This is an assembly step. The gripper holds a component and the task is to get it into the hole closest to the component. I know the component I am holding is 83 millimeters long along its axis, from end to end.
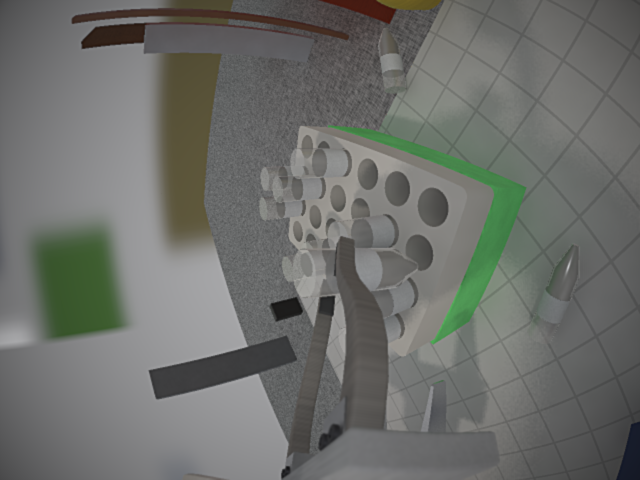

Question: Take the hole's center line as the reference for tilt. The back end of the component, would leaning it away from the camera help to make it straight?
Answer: Yes

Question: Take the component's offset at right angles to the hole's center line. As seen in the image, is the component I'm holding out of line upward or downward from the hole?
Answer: downward

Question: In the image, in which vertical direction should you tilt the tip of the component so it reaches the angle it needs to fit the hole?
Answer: Up
